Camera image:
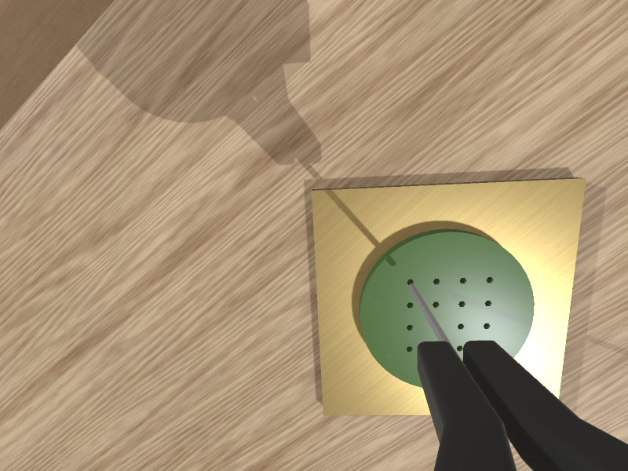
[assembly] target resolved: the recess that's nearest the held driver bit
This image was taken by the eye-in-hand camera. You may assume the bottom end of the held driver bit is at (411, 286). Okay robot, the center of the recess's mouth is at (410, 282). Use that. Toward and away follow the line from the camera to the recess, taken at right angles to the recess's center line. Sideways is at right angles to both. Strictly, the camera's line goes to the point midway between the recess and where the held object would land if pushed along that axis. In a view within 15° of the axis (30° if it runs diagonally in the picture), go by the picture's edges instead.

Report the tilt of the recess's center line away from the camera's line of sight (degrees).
24.0
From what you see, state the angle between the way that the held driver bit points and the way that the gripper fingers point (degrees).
1.6
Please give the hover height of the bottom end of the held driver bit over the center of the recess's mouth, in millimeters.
11.7
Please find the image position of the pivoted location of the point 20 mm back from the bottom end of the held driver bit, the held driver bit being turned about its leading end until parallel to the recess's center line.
(423, 305)
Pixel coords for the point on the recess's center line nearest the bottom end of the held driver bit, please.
(416, 291)
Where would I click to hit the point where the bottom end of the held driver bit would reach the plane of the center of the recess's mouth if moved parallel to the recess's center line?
(406, 277)
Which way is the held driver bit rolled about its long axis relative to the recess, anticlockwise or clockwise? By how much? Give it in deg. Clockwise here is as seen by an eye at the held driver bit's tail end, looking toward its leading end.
Hard to tell from this view: somewhere between 28.0° clockwise and 11.0° anticlockwise. A closer look or another angle would help.
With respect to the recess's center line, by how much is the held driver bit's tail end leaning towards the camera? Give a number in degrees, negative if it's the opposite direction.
3.0
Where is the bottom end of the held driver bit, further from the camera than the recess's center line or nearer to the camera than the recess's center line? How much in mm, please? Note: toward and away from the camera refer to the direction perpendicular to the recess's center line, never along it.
3.2 mm nearer
